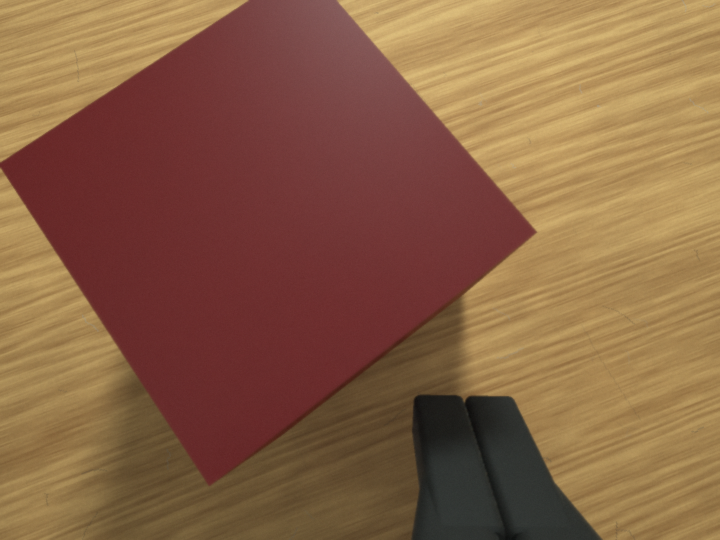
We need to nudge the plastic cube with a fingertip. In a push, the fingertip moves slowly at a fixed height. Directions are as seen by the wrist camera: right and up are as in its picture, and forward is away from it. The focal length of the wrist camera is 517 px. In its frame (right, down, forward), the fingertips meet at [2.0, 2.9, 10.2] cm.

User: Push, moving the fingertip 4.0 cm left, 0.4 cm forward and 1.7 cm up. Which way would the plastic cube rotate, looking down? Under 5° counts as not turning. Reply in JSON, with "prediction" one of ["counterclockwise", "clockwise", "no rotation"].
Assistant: {"prediction": "clockwise"}
